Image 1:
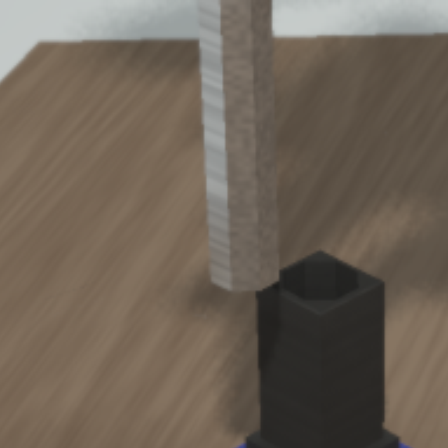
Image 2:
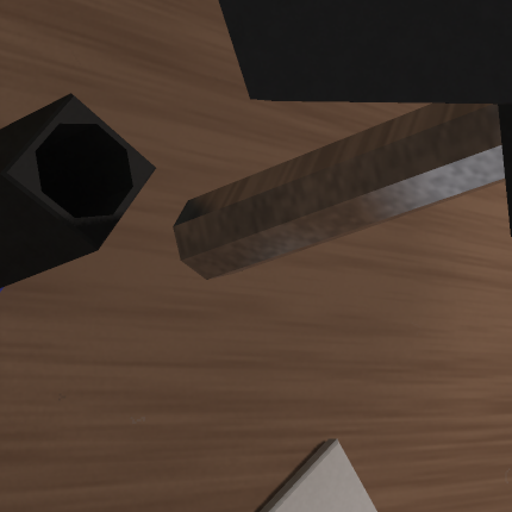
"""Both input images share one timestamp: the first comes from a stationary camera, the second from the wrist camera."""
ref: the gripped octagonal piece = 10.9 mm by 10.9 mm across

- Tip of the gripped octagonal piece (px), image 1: (244, 273)
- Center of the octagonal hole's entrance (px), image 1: (320, 280)
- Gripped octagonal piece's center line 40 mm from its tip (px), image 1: (235, 36)
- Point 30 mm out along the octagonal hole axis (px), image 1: (317, 111)
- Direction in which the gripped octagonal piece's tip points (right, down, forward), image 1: [-0.02, 0.74, 0.67]
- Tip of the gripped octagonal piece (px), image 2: (211, 237)
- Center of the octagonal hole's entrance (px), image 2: (86, 169)
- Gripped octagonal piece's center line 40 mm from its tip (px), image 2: (441, 152)
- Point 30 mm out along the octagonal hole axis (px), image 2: (246, 98)
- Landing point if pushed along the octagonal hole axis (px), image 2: (174, 250)
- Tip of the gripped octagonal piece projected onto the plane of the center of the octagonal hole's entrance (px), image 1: (246, 314)

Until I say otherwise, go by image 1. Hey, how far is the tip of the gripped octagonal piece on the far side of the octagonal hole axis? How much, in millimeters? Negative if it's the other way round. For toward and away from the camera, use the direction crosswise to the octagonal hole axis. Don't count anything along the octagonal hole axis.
-10.6

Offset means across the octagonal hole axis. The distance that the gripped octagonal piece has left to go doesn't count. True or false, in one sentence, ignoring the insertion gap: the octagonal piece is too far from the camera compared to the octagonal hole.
False, it is not too far from the camera.

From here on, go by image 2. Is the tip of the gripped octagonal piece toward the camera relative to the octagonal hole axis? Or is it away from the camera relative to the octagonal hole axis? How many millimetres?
Away, 7.2 mm

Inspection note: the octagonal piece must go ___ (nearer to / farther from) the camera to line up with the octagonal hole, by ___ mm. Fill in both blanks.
Nearer to, 7.2 mm
